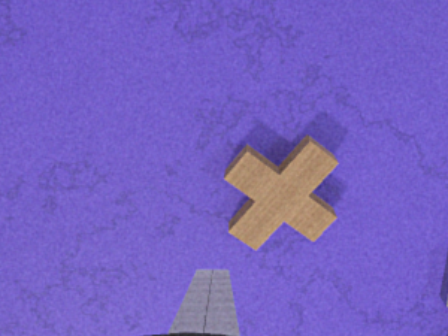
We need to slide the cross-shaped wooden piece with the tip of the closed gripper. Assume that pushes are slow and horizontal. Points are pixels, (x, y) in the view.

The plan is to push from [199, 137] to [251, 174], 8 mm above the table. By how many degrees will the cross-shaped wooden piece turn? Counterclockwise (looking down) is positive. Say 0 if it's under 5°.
0
